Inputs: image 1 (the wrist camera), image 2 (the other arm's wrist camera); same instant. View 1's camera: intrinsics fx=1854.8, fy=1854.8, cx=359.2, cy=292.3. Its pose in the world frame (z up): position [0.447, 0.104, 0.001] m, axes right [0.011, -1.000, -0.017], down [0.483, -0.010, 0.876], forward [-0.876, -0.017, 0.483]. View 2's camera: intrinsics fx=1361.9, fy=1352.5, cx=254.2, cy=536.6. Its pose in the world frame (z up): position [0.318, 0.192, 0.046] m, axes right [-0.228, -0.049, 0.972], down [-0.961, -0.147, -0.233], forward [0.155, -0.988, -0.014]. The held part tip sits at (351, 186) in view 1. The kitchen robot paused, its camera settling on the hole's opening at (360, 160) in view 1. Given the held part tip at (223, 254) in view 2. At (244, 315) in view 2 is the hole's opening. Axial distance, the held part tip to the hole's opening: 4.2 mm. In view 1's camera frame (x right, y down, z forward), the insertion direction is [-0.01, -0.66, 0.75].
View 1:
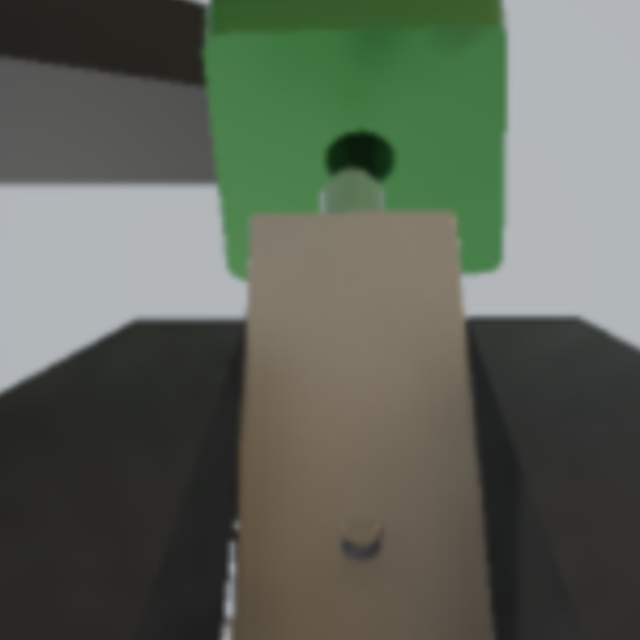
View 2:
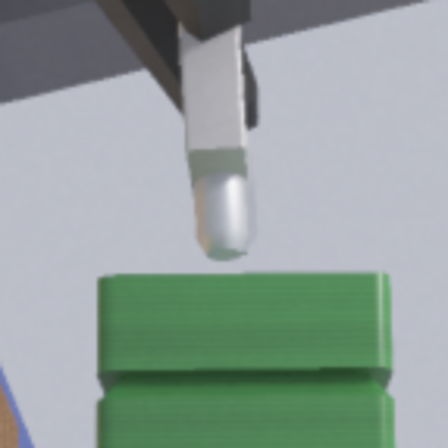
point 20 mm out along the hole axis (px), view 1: (363, 396)
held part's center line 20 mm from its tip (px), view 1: (357, 424)
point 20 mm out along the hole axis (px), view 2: (240, 43)
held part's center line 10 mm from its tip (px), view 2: (216, 118)
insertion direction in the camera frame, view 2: [0.01, 0.99, -0.15]
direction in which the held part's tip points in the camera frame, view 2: [0.06, 0.99, -0.16]
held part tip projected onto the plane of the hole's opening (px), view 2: (224, 314)
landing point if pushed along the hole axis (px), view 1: (351, 142)

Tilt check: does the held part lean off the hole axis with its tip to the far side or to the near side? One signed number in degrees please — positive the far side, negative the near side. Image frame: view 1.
3

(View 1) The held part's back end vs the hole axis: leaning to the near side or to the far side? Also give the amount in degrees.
3° to the near side

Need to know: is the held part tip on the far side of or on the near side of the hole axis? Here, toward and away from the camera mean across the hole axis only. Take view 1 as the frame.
near side

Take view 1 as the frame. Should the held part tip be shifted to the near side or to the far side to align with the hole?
far side
